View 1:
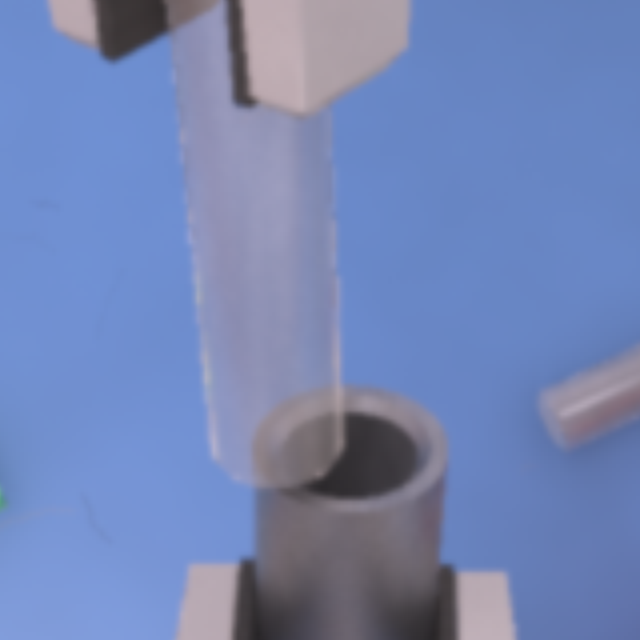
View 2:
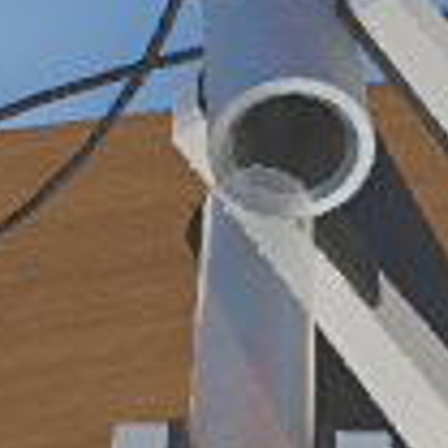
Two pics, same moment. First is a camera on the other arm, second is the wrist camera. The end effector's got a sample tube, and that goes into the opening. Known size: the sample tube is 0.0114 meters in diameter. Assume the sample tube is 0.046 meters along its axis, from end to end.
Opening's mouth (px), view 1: (349, 445)
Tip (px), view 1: (277, 451)
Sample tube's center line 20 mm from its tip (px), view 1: (264, 255)
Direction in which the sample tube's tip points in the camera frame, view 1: [0.10, 0.76, 0.65]
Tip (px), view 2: (258, 207)
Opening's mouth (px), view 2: (290, 150)
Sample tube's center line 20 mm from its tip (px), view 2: (254, 322)
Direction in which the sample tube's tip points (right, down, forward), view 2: [0.11, -0.62, 0.77]
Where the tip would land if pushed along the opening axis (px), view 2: (257, 199)
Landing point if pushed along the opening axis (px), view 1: (277, 464)
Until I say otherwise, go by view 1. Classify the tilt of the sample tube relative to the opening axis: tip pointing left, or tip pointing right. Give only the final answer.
Right
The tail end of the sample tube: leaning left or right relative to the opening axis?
Left
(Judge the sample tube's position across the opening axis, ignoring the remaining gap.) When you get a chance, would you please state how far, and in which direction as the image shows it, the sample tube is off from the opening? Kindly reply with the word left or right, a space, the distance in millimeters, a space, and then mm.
left 6.3 mm
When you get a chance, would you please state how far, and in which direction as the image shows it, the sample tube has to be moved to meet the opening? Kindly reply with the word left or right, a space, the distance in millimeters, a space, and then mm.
right 6.3 mm
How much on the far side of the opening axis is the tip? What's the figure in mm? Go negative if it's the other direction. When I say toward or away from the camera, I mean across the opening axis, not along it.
-2.6
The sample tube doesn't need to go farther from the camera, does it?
Yes, it does.
